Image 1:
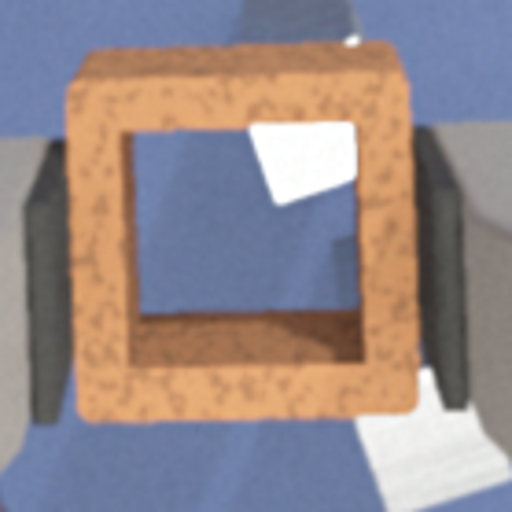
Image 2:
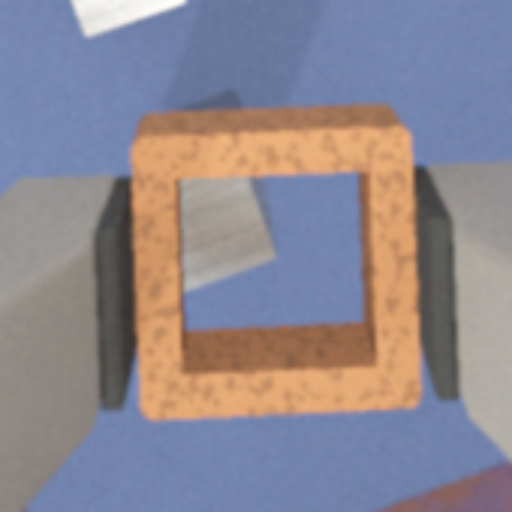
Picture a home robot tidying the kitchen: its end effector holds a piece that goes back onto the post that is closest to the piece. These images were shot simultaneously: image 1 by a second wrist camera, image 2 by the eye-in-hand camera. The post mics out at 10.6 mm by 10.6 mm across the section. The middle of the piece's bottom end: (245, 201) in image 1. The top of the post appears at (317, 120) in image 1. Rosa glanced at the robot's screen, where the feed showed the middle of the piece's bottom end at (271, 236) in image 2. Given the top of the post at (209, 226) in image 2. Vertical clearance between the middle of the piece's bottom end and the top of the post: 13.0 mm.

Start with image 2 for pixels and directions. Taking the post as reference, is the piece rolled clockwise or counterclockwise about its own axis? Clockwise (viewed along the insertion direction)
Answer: Clockwise
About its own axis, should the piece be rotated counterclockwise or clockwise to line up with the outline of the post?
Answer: Counterclockwise
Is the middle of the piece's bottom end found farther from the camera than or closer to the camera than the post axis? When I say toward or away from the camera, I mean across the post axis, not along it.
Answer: Closer
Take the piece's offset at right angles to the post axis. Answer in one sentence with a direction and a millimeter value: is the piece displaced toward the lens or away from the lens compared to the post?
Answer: It is displaced 2.4 mm toward the lens.
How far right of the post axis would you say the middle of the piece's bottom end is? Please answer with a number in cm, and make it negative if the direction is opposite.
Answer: 0.58
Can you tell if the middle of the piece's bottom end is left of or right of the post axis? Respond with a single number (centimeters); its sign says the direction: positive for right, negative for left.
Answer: 0.58
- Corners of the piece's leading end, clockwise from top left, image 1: (82, 48), (397, 39), (409, 355), (94, 361)
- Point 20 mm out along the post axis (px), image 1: (324, 192)
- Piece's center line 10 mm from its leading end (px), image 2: (276, 271)
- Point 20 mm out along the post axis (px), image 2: (208, 293)
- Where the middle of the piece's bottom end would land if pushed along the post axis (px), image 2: (265, 198)
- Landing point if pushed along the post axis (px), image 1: (248, 153)
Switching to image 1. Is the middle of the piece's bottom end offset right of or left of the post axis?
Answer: Left
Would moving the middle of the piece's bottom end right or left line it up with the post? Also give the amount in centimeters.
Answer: Right, 0.57 cm
